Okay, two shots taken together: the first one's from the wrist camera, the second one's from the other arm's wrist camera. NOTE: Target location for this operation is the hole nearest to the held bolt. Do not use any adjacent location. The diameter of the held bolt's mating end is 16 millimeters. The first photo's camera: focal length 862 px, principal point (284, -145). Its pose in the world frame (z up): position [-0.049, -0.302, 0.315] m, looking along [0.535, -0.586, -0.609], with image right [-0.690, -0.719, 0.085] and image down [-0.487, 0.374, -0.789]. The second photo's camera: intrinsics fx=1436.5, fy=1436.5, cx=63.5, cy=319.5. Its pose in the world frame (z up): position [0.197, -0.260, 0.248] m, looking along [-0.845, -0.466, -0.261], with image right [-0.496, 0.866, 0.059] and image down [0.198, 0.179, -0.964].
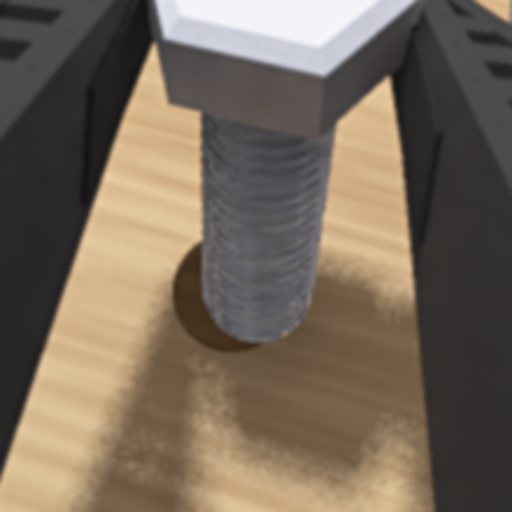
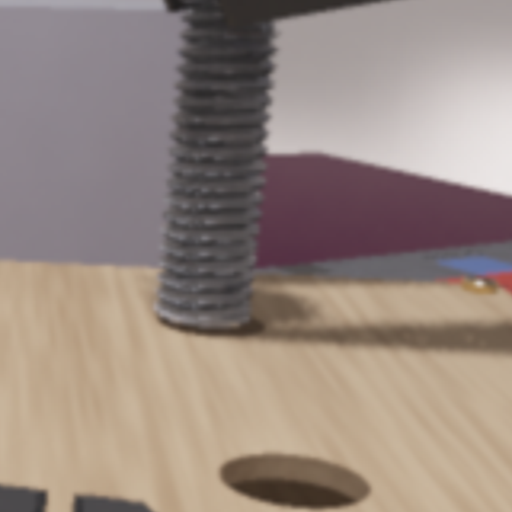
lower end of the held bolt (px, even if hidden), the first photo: (258, 287)
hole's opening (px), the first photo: (232, 288)
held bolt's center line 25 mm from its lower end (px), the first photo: (264, 190)
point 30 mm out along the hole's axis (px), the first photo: (244, 170)
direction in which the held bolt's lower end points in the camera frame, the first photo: [-0.05, 0.79, 0.61]
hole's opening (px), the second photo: (211, 322)
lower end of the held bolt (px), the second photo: (202, 314)
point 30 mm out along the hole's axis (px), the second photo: (227, 135)
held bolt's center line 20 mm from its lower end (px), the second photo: (213, 193)
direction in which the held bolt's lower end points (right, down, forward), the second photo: [-0.06, 0.95, 0.29]
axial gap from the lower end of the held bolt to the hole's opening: 0.4 mm
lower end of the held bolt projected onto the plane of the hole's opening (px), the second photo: (201, 316)
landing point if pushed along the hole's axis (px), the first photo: (257, 288)

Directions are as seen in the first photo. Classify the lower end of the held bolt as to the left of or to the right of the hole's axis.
right

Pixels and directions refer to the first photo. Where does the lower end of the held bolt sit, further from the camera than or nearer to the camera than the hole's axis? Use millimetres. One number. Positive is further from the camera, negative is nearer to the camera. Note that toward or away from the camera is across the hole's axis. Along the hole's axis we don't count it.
0.5
